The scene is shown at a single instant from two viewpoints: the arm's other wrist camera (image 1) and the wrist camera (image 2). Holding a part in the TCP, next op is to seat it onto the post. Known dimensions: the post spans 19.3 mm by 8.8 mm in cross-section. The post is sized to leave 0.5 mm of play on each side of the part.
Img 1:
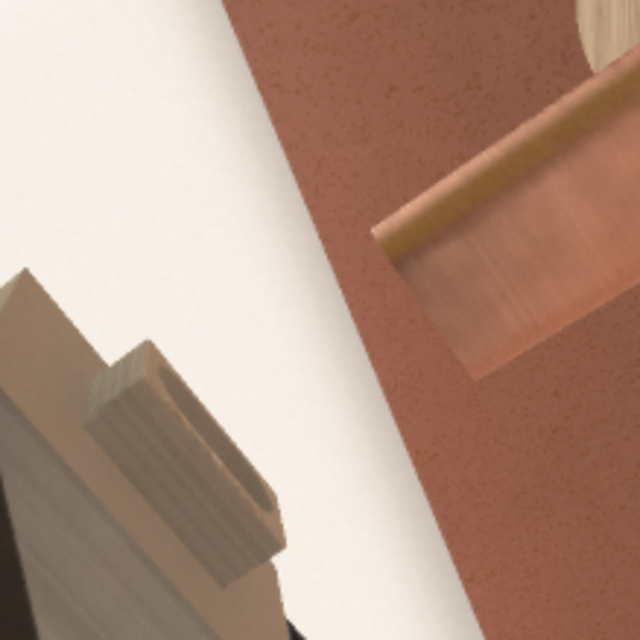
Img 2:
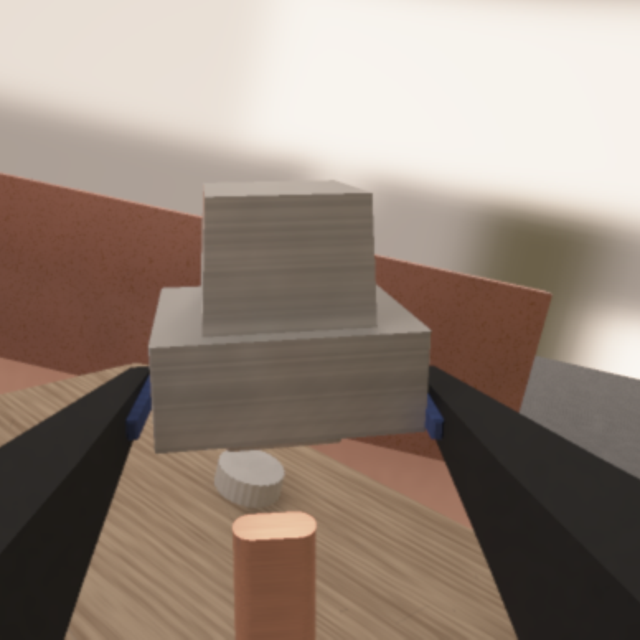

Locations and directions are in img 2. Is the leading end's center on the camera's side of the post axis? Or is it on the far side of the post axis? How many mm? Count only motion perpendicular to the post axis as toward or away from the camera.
Camera's side, 2.7 mm
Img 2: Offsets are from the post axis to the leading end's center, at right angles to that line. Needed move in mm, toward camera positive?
-2.7 mm
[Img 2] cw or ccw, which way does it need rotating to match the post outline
cw
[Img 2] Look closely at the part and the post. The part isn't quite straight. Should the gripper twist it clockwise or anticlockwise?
clockwise
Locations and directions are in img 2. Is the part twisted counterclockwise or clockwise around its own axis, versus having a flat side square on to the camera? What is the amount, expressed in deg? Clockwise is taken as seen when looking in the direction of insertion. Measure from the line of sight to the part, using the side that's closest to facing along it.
Counterclockwise, 9 degrees
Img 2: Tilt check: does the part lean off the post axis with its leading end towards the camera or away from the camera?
Away
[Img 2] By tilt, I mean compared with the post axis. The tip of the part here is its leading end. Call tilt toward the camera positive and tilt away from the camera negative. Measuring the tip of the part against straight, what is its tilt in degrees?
-4°
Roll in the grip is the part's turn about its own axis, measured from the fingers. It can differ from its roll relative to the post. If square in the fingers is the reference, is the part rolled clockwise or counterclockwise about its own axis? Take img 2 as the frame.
Counterclockwise
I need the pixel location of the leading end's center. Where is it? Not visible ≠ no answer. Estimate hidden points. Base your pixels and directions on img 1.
(216, 439)
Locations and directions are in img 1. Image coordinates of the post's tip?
(424, 306)
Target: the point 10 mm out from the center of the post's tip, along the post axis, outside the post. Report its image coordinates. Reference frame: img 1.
(338, 361)
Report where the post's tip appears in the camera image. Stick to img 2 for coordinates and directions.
(274, 525)
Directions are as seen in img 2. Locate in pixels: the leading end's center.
(280, 430)
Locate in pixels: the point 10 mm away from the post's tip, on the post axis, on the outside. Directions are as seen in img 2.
(274, 485)
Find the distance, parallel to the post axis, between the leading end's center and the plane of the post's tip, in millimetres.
24.5 mm
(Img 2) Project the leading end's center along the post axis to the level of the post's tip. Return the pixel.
(280, 533)
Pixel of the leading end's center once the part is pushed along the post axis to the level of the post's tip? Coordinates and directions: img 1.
(422, 306)
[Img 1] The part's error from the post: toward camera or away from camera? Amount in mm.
Toward camera, 3.0 mm.
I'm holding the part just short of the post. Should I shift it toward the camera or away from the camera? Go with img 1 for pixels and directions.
I should shift it away from the camera.
